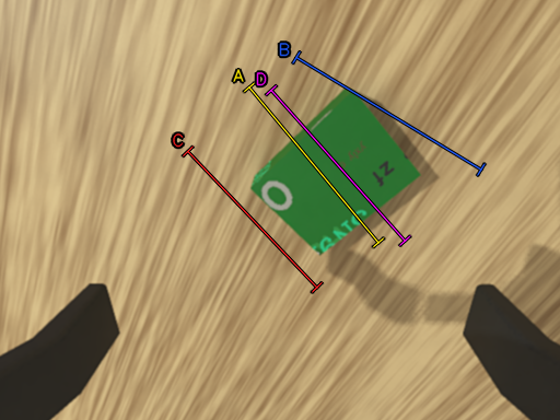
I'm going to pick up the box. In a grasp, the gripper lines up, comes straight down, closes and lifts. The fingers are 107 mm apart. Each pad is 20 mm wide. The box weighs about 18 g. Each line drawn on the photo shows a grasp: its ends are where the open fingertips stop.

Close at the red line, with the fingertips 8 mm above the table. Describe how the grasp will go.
The fingers miss it, and close on air.
